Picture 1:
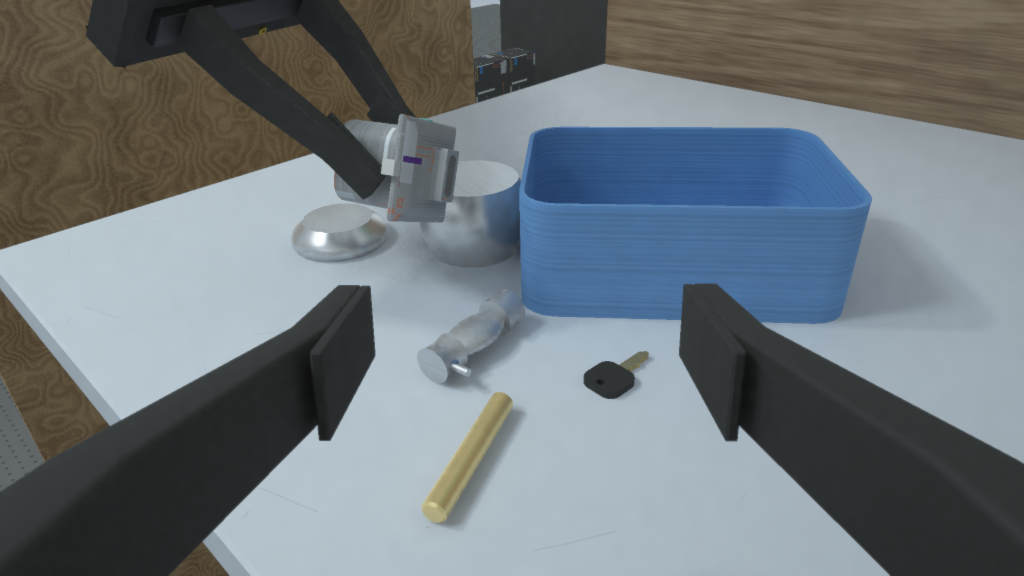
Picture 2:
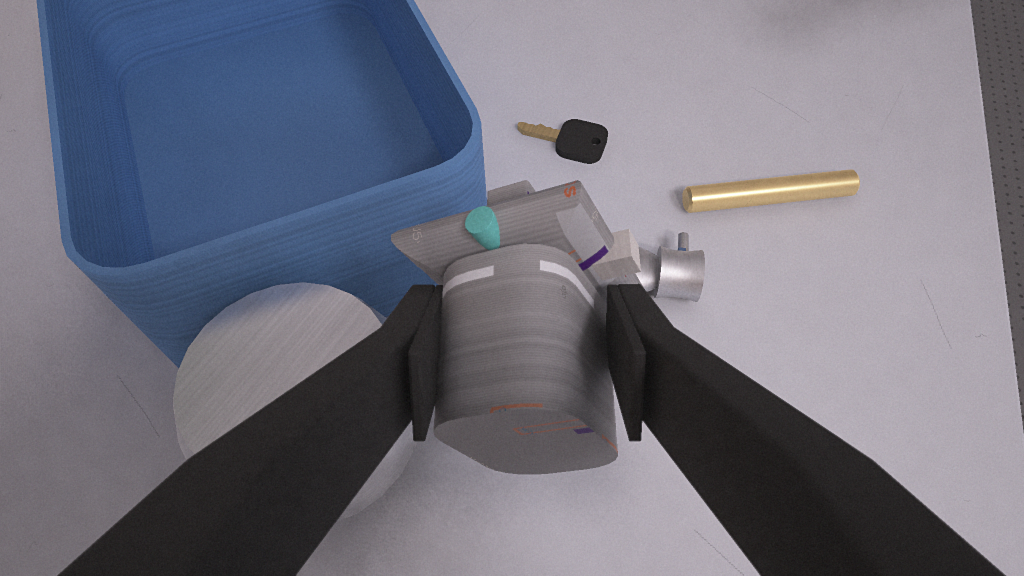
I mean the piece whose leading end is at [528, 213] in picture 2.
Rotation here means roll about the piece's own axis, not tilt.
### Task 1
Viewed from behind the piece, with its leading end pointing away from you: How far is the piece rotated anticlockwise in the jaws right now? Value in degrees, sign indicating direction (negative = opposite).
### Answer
24
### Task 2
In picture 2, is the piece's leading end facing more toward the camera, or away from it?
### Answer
Away
